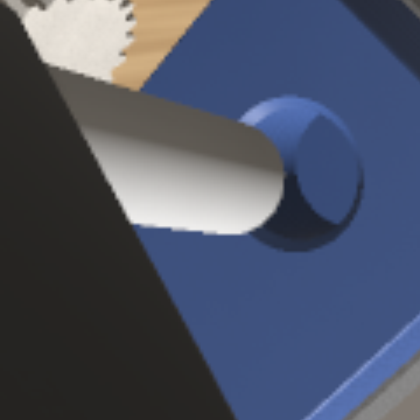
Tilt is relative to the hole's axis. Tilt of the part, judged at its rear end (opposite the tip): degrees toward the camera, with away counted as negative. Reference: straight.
9°

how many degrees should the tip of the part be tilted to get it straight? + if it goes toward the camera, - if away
+9°

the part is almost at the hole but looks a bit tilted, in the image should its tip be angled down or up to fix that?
its tip should be angled up.

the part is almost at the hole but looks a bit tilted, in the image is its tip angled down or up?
its tip is angled down.

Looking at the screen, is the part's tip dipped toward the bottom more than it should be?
Yes

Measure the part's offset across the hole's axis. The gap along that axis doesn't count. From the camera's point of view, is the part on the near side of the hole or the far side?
The far side.
